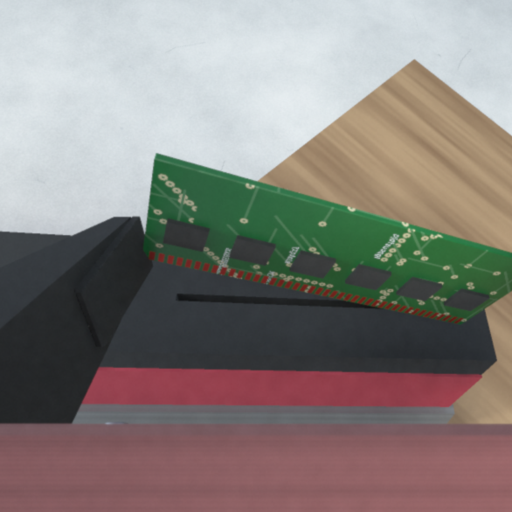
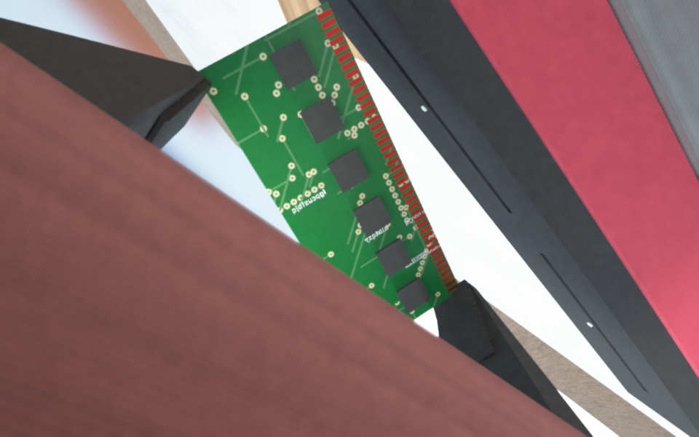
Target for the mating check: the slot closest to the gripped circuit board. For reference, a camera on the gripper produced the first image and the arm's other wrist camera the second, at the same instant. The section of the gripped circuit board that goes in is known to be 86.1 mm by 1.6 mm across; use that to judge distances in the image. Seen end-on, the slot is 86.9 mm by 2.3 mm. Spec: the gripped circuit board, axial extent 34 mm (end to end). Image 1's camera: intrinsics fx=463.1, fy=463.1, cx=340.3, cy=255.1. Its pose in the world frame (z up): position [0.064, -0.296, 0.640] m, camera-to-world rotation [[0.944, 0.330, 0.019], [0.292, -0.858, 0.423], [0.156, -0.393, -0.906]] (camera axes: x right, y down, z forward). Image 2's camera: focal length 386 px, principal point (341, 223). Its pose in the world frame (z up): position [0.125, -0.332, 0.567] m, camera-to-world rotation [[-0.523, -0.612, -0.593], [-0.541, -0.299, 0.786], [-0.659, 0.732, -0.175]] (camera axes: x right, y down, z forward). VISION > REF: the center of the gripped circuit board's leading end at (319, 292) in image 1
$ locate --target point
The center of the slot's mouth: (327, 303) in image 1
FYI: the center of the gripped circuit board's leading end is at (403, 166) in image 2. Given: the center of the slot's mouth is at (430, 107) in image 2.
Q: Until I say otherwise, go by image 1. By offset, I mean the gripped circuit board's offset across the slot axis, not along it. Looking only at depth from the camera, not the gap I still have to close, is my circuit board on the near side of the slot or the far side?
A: It's on the near side.
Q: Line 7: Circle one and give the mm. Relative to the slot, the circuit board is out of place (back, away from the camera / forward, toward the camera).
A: Forward, toward the camera, 7.9 mm
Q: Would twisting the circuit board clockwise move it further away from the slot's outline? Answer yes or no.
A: Yes
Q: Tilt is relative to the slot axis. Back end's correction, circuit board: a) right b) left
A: b
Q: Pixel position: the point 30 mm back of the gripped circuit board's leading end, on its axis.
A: (371, 229)
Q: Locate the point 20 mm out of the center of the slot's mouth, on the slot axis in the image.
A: (336, 266)
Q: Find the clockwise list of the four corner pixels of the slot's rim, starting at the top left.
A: (181, 293), (460, 305), (461, 312), (180, 300)
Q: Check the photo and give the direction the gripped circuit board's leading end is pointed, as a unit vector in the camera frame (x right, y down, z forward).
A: [-0.39, 0.50, 0.77]
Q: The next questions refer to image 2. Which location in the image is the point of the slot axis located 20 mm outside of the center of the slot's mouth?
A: (379, 157)
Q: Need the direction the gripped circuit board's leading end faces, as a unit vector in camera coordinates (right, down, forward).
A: [0.85, -0.52, 0.11]
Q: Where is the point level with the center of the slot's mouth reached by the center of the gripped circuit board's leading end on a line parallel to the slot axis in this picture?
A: (451, 119)
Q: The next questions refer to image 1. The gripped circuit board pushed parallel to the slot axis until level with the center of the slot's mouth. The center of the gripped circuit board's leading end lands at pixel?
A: (312, 324)
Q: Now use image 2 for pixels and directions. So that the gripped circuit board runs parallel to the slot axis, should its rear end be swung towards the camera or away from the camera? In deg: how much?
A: away, 7 degrees
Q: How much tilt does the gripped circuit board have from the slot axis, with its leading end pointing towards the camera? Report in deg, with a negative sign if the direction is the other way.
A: -7
